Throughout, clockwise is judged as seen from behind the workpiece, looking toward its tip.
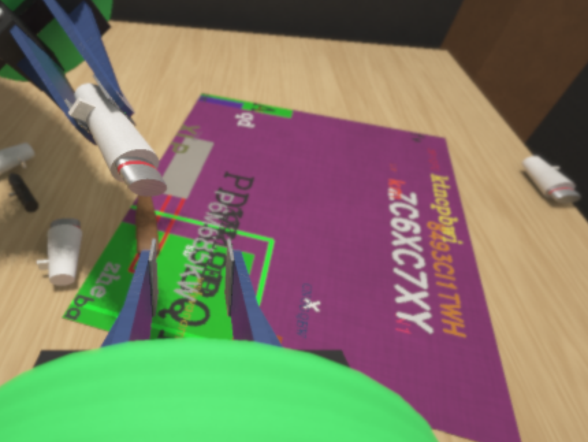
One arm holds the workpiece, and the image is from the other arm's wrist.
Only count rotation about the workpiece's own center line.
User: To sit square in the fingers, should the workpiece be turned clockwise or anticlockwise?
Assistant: Anticlockwise
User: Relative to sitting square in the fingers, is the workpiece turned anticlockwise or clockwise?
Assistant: Clockwise
